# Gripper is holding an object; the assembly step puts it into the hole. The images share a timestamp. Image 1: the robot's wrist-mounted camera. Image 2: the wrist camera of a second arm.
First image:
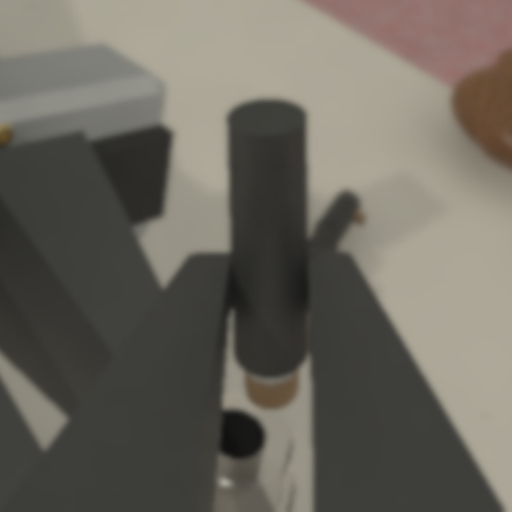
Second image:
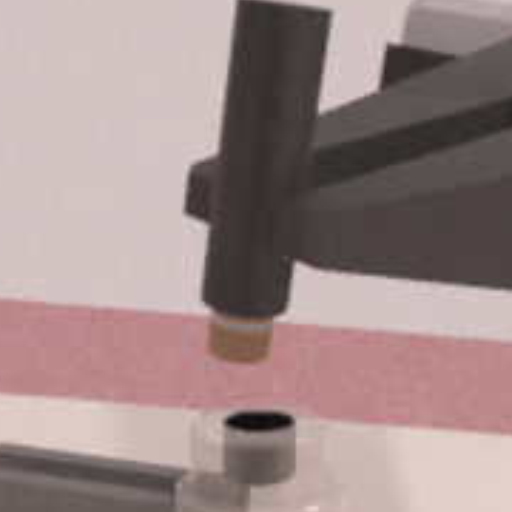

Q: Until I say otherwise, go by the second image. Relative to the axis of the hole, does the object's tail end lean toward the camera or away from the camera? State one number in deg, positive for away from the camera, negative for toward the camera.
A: -9

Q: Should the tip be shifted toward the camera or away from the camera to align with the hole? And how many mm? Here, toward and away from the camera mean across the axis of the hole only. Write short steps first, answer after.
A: The second image: tip at (237, 351), hole at (259, 420)
The first image: tip at (272, 389), hole at (236, 433)
Let g be the gap along the axis, d the offset away from the second image's camera, and s the offset to the right in the second image
s ≈ -2.0 mm
In the second image it looks 6.7 mm out along the axis: 0.95 g + 0.3 d = 6.7
In the first image it looks 2.8 mm across the axis (right is positive): 0.79 d - 0.61 s = 2.8
Solving: g = 6.4 mm, d = 2.0 mm
So: 2.0 mm toward

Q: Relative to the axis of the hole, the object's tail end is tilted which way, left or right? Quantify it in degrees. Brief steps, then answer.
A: Tip at (237, 351)
30 mm back along its center line: (279, 40)
If it were straight, that would be at (234, 37)
The difference has a component of 44.3 px right
At about 11.01 px/mm, that's 44.3 / 11.01 = 4.0 mm
Its tail end leans asin(4.0 / 30) = 8° that way, so its tip points left
So: 8° right

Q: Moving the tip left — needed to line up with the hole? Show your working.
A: Tip at (237, 351), hole at (259, 420)
Gap along the axis ≈ 6.4 mm
Pushed straight in, it lands at (238, 415)
Its miss has a component of 21.0 px left
Scale that way ≈ 10.27 px/mm
Offset = 21.0 / 10.27 = 2.0 mm
So: No
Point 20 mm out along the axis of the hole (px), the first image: (270, 281)
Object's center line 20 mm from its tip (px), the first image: (269, 229)
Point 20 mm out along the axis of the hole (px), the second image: (258, 214)
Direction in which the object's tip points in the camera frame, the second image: [-0.14, 0.95, 0.29]
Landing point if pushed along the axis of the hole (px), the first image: (261, 436)
